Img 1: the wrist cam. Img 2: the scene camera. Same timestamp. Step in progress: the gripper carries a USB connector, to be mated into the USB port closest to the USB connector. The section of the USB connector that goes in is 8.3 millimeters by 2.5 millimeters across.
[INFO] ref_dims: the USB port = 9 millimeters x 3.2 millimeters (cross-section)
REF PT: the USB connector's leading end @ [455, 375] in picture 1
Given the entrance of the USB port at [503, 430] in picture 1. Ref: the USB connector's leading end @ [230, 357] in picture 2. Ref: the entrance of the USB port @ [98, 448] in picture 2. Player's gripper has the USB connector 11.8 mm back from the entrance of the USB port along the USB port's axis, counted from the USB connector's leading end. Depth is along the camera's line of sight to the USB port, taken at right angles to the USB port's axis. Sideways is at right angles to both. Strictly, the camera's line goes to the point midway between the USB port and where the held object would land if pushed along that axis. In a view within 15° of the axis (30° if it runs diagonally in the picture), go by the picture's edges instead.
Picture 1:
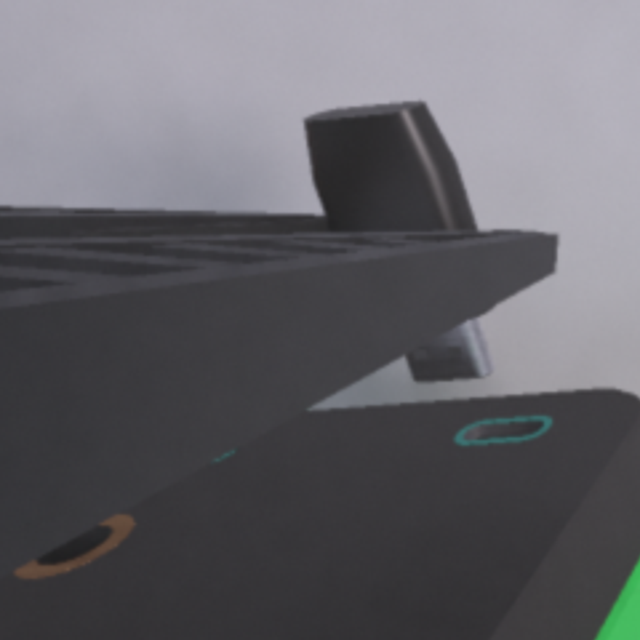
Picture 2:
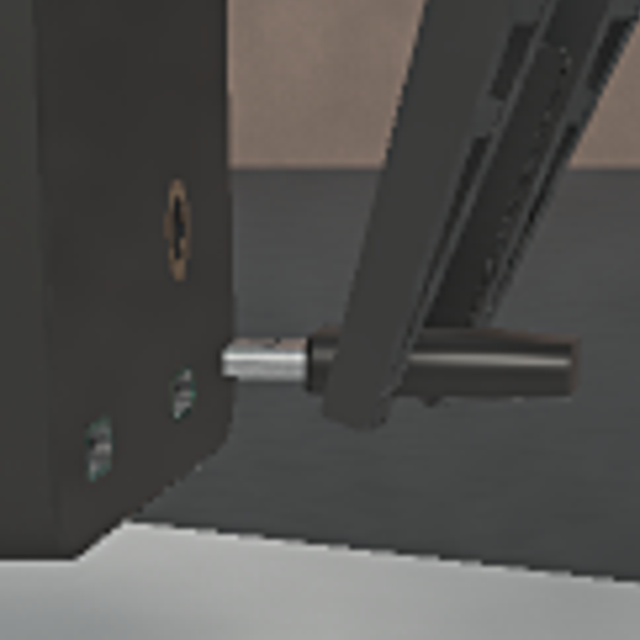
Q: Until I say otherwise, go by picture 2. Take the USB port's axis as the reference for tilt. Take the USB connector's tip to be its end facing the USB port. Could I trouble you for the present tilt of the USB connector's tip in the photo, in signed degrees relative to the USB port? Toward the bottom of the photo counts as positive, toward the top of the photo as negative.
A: -2°
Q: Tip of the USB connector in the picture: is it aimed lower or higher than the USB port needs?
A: higher
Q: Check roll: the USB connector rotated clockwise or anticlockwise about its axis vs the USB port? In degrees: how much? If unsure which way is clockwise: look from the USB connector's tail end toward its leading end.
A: 1° clockwise
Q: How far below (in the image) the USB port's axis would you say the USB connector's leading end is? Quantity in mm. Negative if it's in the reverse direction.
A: -7.4
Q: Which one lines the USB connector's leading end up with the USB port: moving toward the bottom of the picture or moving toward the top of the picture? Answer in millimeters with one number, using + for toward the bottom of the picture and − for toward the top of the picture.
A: 7.4
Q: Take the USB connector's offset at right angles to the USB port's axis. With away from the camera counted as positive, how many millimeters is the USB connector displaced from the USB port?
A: -3.4 mm
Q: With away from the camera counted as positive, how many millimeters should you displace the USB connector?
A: 3.4 mm
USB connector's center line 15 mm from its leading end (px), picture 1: [408, 240]
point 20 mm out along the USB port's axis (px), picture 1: [449, 271]
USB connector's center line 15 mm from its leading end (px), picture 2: [412, 362]
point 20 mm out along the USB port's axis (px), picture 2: [335, 447]
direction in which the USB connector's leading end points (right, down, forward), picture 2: [-0.98, -0.04, 0.20]
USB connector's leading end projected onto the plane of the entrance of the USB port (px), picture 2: [89, 358]
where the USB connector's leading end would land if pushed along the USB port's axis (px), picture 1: [489, 472]
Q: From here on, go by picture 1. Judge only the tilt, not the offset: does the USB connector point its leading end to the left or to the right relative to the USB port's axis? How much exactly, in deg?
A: 1° left
